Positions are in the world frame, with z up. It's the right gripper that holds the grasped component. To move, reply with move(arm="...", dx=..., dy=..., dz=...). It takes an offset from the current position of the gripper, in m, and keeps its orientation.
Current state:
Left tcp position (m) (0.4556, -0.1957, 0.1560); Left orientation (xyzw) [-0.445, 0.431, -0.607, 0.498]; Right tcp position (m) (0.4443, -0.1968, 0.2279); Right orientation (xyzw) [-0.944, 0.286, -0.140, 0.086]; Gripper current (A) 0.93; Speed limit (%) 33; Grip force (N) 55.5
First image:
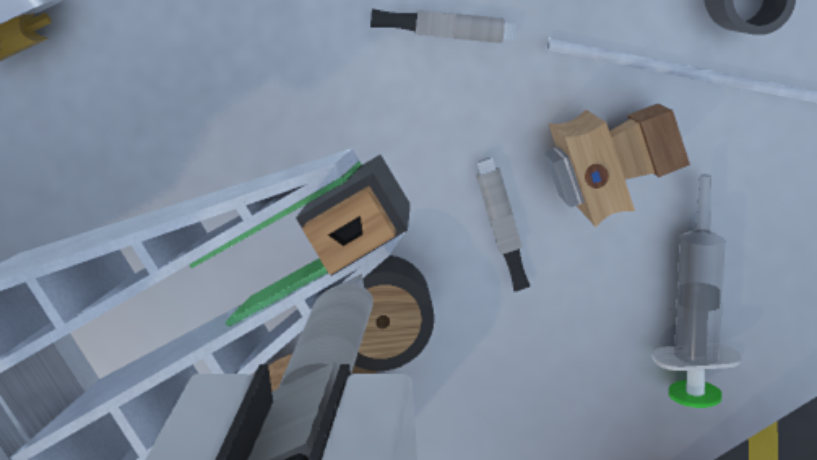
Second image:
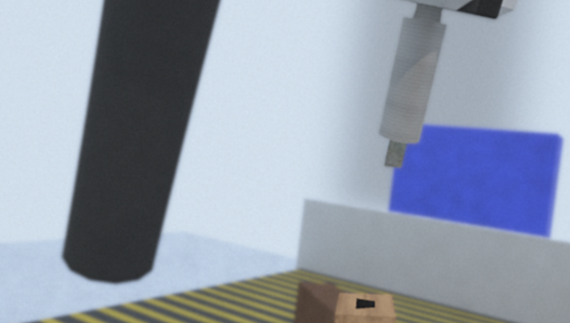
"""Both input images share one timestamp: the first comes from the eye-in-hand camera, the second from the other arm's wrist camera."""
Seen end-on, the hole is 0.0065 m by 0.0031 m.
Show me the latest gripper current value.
0.93 A
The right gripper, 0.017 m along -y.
move(arm="right", dx=0.0000, dy=-0.0170, dz=0.0000)
